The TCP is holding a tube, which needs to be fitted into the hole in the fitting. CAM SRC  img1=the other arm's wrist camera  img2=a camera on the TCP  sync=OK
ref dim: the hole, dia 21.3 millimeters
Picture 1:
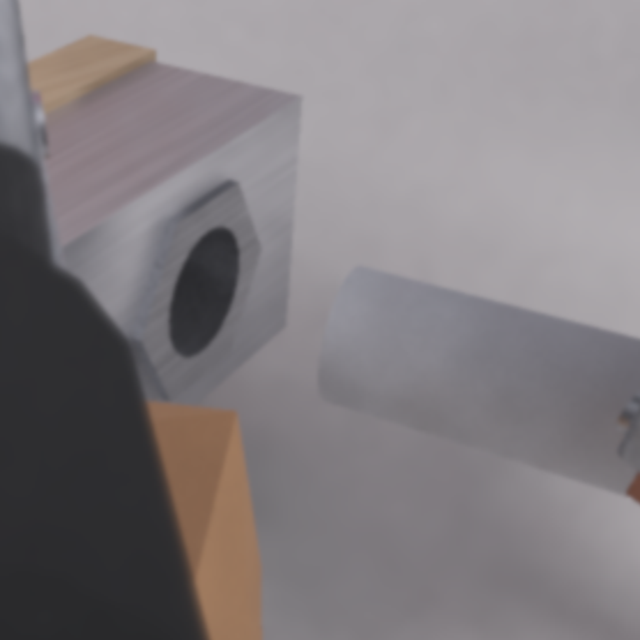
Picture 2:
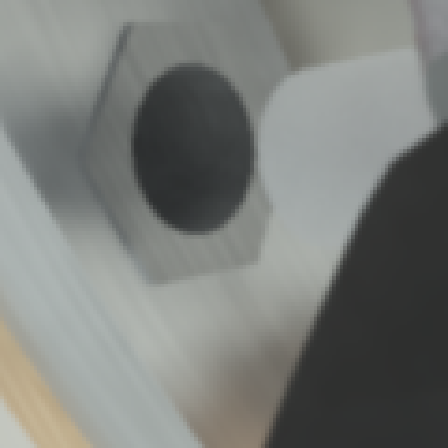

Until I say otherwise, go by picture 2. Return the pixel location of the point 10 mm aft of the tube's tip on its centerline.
(387, 149)
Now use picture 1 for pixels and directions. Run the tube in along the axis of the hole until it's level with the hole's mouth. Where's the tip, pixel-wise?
(203, 285)
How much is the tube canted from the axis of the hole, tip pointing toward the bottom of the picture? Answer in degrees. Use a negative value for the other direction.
2.7
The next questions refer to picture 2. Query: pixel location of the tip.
(325, 158)
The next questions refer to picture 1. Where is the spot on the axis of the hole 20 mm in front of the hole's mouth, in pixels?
(322, 332)
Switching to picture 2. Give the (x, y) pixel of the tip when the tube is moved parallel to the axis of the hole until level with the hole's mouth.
(191, 160)
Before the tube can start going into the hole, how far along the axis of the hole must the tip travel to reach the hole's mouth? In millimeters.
23.6 mm
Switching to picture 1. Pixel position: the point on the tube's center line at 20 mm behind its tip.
(484, 374)
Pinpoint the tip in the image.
(344, 333)
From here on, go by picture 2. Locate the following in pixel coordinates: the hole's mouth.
(195, 149)
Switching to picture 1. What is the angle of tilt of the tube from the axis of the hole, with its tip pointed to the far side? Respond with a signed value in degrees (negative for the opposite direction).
-5.0
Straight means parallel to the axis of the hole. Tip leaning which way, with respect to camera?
Toward the camera.
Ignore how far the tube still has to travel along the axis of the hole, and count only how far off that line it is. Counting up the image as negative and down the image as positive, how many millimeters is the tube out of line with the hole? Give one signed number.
-0.8 mm
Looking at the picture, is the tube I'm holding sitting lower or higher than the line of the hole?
higher
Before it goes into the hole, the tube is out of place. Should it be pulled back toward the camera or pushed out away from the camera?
Pushed out
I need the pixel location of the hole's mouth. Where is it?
(205, 292)
